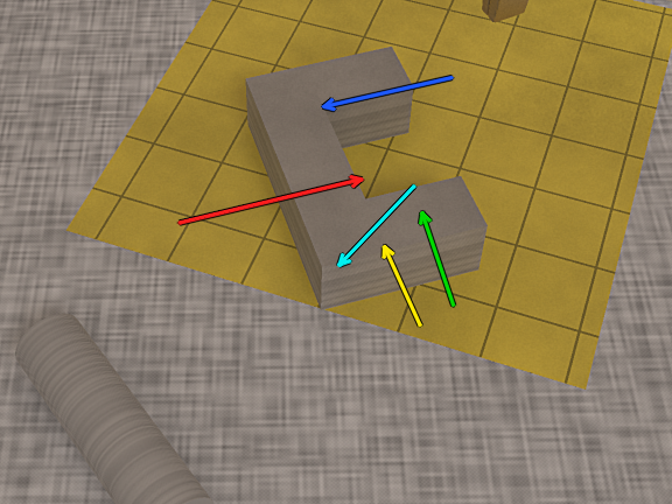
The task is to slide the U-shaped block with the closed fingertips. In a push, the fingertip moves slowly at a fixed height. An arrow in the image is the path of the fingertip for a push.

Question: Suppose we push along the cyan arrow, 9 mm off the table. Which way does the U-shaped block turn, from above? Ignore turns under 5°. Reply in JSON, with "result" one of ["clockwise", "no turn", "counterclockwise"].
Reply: {"result": "clockwise"}
